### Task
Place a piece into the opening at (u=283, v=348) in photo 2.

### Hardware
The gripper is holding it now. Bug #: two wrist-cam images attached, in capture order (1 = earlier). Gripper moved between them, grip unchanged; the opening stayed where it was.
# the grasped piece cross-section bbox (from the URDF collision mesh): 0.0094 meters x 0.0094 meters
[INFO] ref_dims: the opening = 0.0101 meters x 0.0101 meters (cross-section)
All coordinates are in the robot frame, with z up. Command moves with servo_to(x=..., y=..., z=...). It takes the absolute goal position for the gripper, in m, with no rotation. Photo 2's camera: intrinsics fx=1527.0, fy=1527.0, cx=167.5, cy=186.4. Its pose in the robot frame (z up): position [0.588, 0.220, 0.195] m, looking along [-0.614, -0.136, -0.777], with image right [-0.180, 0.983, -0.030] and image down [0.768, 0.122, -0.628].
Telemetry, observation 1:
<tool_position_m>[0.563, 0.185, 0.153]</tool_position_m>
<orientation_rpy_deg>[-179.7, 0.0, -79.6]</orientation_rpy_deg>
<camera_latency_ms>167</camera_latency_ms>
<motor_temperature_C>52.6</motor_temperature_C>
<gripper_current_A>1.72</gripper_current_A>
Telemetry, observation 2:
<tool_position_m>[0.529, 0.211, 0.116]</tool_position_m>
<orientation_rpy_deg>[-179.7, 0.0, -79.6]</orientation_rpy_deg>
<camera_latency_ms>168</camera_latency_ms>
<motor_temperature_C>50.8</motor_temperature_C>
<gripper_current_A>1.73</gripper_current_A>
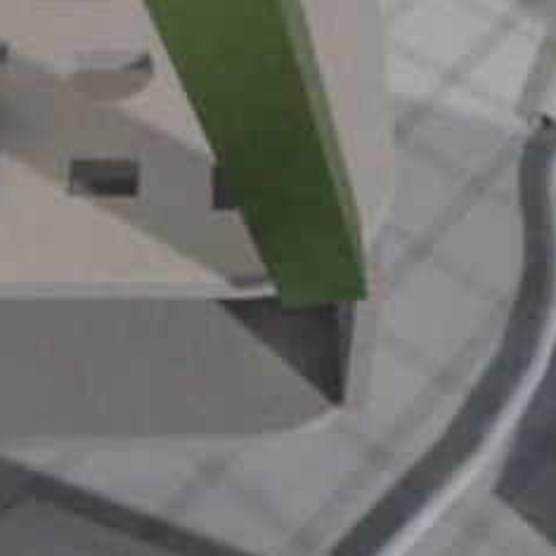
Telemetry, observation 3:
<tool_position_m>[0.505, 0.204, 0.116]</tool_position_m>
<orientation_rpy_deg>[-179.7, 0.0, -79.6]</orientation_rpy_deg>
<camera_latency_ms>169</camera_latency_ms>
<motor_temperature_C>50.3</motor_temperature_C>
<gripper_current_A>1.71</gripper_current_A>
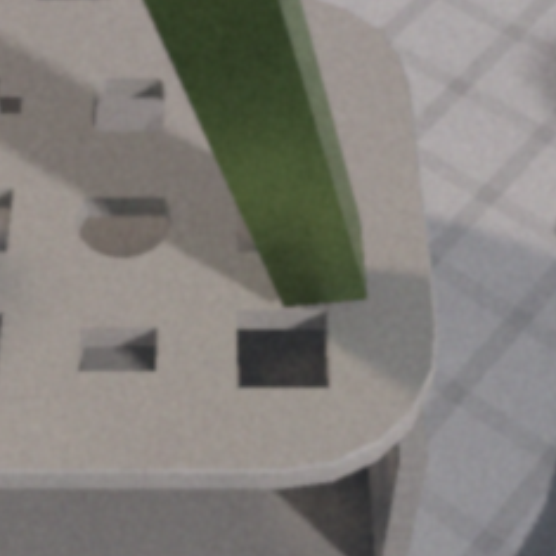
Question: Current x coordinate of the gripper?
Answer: 0.505
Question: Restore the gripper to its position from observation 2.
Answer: servo_to(x=0.529, y=0.211, z=0.116)
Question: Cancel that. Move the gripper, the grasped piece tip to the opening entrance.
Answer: servo_to(x=0.515, y=0.201, z=0.113)
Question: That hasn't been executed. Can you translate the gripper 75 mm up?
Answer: servo_to(x=0.505, y=0.204, z=0.191)
